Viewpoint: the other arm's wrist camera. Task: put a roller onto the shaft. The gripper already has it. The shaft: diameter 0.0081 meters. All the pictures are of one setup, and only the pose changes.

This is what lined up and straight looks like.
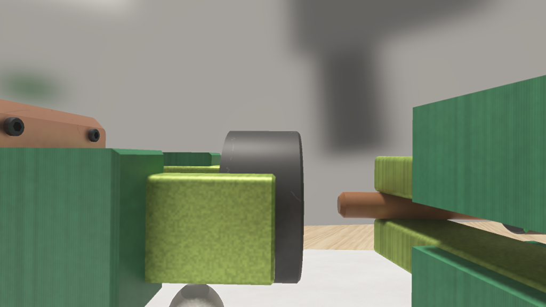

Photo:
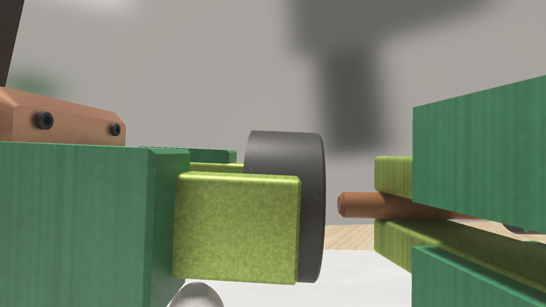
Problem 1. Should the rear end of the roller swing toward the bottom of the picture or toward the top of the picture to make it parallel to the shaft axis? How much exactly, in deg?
Down, 2 deg
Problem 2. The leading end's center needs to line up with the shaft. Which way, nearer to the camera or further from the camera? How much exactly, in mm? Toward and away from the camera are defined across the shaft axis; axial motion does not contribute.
Nearer, 1.4 mm
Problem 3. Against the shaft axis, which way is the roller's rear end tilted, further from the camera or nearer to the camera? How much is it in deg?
Further, 1 deg
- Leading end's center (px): (316, 205)
